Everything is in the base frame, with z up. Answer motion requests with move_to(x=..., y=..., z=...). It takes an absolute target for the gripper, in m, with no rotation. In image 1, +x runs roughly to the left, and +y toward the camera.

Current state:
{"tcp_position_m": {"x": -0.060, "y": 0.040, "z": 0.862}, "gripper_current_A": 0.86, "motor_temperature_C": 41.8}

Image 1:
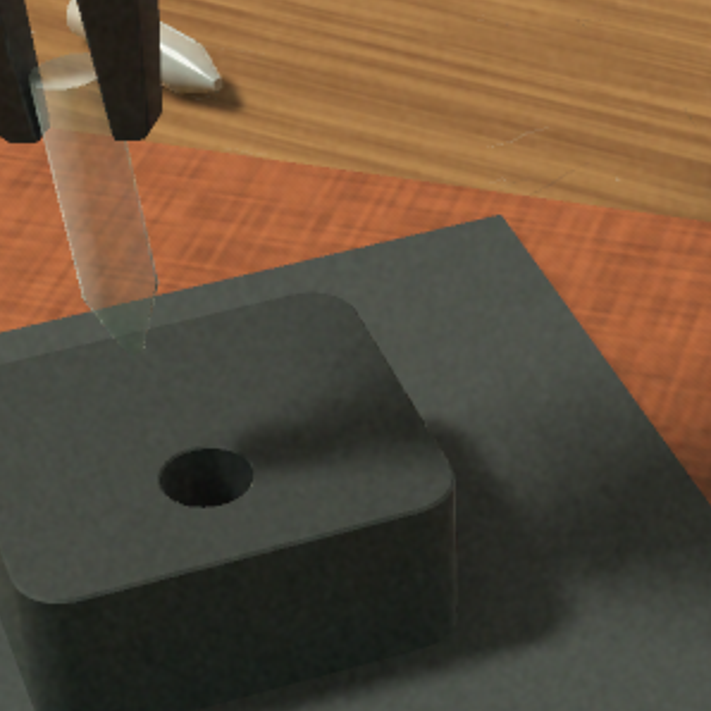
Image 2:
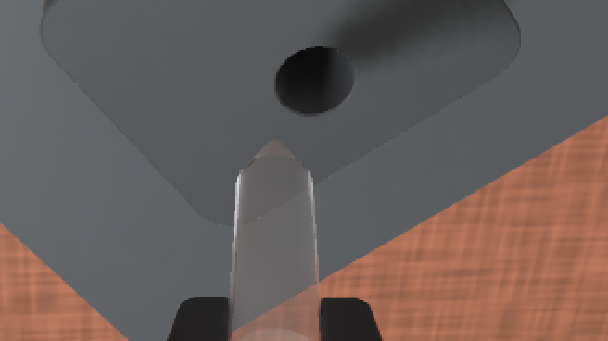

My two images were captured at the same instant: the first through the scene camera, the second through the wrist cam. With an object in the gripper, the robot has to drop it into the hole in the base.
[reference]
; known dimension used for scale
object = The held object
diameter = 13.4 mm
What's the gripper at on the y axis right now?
0.040
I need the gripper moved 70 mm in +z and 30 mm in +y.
move_to(x=-0.060, y=0.070, z=0.932)
